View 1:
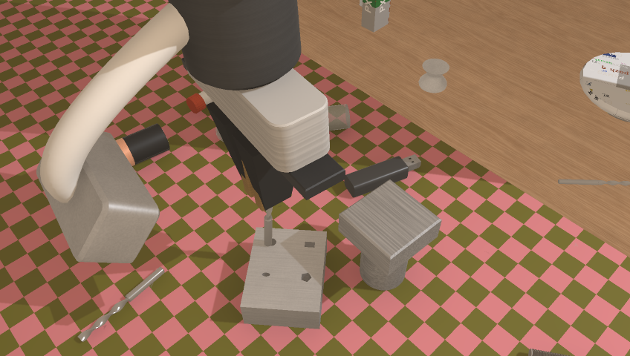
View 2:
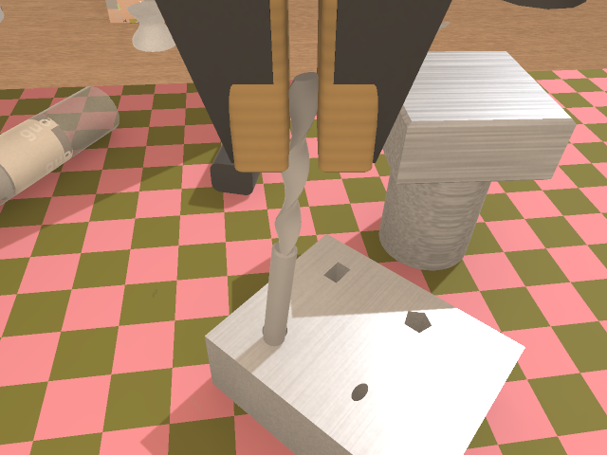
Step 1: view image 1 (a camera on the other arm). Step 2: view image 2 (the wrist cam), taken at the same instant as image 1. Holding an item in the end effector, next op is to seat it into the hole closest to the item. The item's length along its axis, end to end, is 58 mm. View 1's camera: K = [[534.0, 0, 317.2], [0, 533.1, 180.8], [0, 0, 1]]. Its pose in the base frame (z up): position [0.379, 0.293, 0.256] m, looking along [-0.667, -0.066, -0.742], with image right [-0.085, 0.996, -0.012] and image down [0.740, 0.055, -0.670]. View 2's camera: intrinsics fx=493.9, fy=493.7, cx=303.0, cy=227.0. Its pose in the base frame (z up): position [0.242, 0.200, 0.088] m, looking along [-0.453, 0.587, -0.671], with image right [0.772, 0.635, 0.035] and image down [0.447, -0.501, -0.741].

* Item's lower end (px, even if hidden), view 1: (268, 243)
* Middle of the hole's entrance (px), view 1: (271, 242)
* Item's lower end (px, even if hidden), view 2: (273, 338)
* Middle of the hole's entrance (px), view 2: (274, 330)
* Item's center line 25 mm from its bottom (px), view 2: (284, 251)
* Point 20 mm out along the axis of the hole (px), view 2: (274, 266)
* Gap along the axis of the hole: 0.3 mm
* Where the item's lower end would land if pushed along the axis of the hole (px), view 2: (273, 339)
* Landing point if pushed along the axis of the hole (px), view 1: (268, 243)
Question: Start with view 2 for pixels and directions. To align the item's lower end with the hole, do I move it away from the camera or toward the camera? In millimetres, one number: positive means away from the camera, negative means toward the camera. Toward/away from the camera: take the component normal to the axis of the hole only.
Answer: 2.3
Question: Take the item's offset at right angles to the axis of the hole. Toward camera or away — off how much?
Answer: 2.3 mm toward the camera.
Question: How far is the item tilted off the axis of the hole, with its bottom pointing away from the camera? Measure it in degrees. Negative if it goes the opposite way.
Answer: -3
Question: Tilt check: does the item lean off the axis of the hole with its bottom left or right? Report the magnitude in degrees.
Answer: Left, 5 deg
